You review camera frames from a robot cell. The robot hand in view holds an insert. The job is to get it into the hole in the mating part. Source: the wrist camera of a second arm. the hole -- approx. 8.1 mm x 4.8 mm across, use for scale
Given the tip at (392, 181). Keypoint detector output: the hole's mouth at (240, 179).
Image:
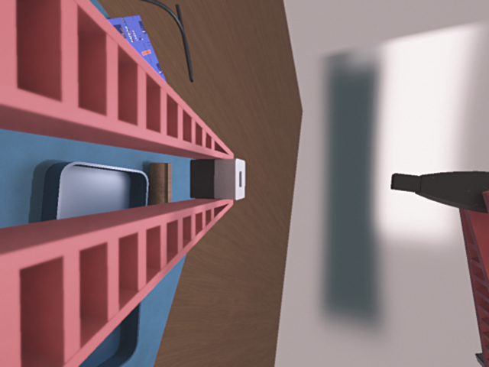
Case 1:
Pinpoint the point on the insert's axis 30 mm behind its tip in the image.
(476, 191)

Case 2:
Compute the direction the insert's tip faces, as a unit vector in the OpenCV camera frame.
[-0.96, -0.14, 0.25]

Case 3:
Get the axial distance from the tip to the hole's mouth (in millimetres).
67.8 mm

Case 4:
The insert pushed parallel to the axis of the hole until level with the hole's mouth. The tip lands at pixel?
(241, 179)

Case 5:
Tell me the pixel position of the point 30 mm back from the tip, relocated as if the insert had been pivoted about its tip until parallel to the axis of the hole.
(478, 181)

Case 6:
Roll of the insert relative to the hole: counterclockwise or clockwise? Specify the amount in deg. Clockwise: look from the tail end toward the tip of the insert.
Can't tell exactly from this view: probably between 32° clockwise and 3° clockwise. A closer look or another angle would help.

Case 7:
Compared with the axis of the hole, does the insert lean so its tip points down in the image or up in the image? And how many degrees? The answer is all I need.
up, 7°

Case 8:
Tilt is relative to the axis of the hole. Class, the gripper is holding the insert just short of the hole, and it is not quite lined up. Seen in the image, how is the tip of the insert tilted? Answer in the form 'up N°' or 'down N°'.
up 7°

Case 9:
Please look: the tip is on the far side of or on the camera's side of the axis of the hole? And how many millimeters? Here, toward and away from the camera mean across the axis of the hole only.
far side, 1.3 mm

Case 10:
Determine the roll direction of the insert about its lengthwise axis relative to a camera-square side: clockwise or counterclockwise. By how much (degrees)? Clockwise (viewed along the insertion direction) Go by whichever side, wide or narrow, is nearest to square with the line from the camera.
Can't tell exactly from this view: probably between 22° clockwise and 7° counterclockwise. I'd look again from closer, or from another side.

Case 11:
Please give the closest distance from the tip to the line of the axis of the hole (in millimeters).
1.3 mm
